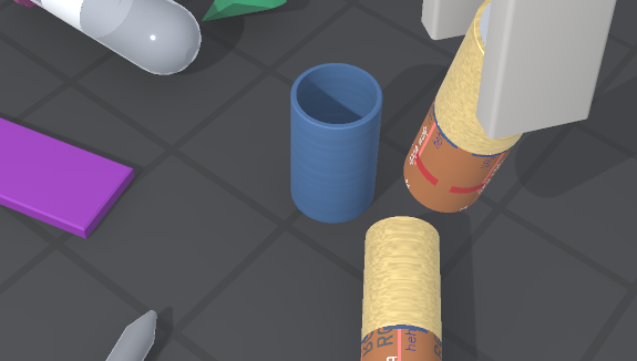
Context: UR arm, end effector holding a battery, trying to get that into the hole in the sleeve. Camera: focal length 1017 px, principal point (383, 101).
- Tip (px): (443, 174)
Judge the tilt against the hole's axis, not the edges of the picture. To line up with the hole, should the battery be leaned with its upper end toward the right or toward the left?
Its upper end should be leaned toward the left.
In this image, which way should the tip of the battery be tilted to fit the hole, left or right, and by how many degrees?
Right, 8.0 degrees
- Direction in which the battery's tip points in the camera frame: [-0.18, 0.46, 0.87]
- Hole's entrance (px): (336, 94)
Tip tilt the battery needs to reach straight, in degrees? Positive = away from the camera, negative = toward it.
-15.2°
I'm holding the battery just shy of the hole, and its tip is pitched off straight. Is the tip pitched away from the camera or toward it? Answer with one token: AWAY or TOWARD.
AWAY
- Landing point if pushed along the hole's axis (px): (441, 186)
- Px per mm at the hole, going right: 3.6
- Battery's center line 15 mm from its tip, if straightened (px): (450, 135)
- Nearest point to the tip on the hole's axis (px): (337, 82)
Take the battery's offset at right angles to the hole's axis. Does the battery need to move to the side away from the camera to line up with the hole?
Yes
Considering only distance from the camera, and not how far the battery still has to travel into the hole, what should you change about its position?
Move it farther from the camera
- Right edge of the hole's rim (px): (377, 98)
